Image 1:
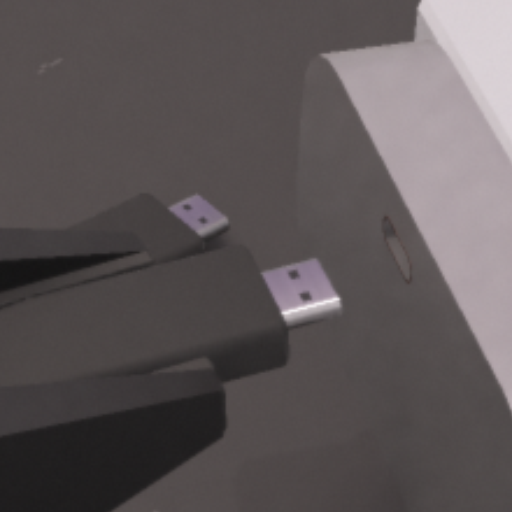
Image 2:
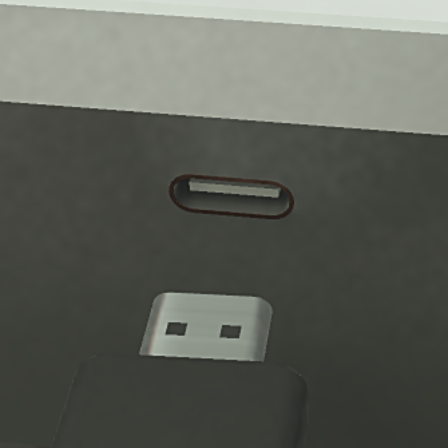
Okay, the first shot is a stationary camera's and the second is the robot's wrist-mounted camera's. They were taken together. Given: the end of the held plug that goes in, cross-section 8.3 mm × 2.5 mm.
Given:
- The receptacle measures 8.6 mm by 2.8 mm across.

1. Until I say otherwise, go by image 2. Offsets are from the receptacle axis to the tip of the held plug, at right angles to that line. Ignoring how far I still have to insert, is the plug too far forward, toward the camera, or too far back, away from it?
It's too far back.

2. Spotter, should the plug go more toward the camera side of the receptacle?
Yes

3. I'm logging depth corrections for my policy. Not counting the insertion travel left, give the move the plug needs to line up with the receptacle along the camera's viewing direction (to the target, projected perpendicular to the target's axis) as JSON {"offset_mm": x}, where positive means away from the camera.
{"offset_mm": -3}

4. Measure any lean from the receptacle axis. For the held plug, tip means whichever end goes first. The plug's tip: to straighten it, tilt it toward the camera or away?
Away, by 4°.

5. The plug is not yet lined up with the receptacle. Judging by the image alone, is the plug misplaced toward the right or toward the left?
Toward the right

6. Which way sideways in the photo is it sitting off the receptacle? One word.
right

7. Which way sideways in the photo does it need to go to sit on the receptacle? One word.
left

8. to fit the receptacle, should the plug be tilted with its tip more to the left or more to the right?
right

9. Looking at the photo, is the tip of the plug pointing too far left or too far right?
It's pointing too far left.

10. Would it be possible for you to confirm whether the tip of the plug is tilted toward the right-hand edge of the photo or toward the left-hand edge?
It is tilted toward the left-hand edge.
